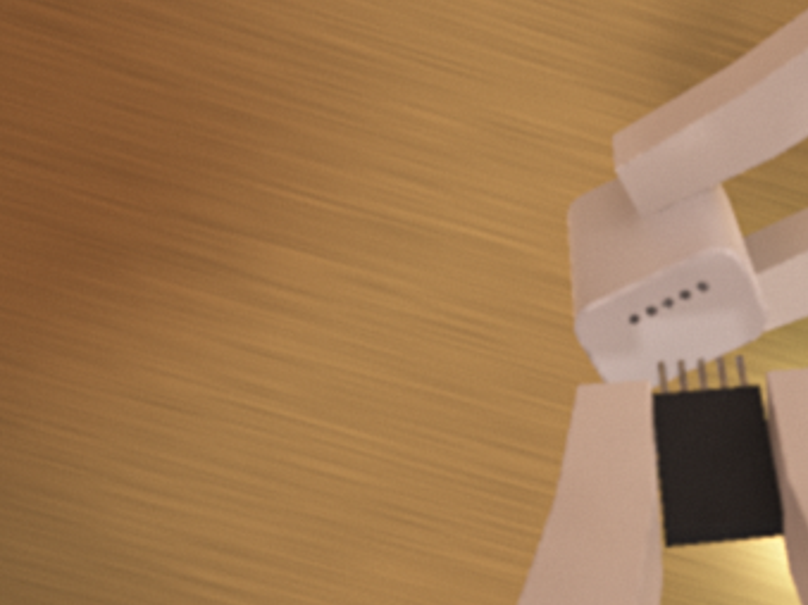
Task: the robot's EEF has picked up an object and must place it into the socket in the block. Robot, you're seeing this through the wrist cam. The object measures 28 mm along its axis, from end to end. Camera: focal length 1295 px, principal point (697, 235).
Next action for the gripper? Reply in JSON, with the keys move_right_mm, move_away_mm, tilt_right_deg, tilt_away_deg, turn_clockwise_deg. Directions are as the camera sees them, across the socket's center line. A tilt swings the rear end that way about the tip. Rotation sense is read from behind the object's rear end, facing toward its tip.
{"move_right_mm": -2.5, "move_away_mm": -5.3, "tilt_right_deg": 3, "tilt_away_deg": -13, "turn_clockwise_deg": -23}

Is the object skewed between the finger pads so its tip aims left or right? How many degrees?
2° left
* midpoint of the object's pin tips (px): (700, 360)
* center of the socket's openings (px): (668, 303)
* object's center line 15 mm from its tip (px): (712, 447)
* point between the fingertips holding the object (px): (710, 420)
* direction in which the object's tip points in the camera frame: [-0.10, -0.62, 0.78]
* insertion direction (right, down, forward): [-0.12, -0.42, 0.90]
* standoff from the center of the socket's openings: 7.3 mm
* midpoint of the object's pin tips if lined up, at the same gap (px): (673, 330)
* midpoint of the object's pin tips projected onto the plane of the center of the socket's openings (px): (694, 333)
